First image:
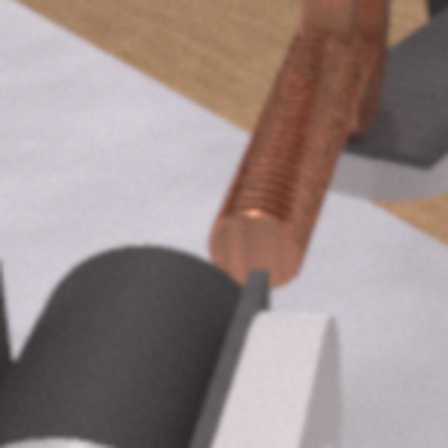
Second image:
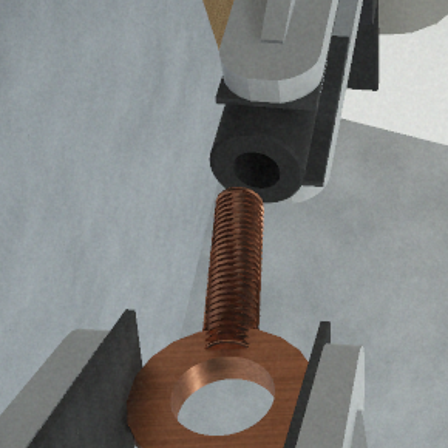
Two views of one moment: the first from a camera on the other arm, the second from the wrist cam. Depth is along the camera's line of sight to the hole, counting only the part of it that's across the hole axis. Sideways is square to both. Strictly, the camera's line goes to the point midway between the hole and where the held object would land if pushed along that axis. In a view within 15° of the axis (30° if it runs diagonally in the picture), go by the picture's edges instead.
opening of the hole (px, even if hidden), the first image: (158, 341)
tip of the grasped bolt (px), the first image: (254, 254)
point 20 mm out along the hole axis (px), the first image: (220, 186)
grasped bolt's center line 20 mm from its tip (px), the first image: (317, 88)
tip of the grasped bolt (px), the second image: (239, 204)
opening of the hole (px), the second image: (256, 170)
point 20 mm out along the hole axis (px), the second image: (229, 281)
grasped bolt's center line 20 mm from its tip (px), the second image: (231, 321)
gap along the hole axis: 10.5 mm
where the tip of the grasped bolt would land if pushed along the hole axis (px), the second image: (254, 149)
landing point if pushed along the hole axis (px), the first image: (224, 342)
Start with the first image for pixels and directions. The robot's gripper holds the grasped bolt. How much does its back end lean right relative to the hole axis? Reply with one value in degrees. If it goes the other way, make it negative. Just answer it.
1.1
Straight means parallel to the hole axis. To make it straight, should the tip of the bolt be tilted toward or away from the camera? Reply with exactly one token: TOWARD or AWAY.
TOWARD
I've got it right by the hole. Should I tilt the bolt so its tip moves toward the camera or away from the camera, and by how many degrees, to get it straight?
Tip toward the camera, 9.0°
